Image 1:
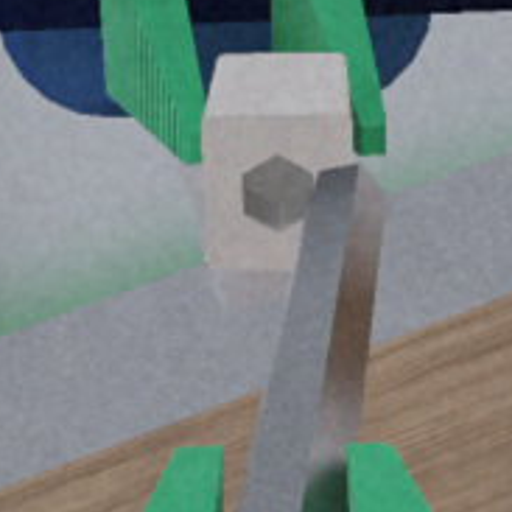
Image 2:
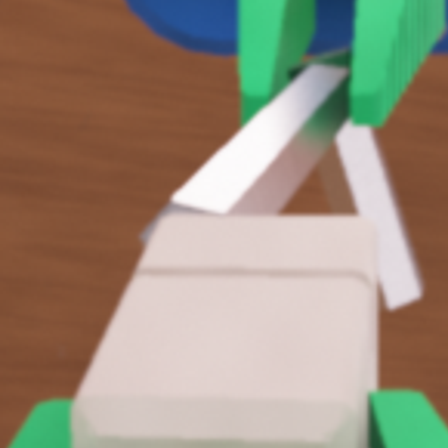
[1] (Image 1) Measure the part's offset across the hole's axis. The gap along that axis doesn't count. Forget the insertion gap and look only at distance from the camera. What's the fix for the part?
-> Move it away from the camera.
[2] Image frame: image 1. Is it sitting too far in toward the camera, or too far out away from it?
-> Too far in toward the camera
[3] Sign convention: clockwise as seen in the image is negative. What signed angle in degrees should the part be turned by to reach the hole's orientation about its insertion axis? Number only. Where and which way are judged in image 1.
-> 18
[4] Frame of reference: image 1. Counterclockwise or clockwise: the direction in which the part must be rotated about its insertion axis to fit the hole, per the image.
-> counterclockwise
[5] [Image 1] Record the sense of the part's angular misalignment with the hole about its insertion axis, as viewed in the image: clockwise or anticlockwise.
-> clockwise
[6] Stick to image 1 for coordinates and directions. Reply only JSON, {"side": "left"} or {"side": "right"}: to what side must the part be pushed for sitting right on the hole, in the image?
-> {"side": "left"}
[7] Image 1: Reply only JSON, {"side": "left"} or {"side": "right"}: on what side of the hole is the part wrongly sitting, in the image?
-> {"side": "right"}
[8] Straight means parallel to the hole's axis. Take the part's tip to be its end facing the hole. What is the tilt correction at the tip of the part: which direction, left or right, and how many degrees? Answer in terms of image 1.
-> Left, 5°
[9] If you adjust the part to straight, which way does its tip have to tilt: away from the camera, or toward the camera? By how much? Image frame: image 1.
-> Away from the camera, 5 degrees
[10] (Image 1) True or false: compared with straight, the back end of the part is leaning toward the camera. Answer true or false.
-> false
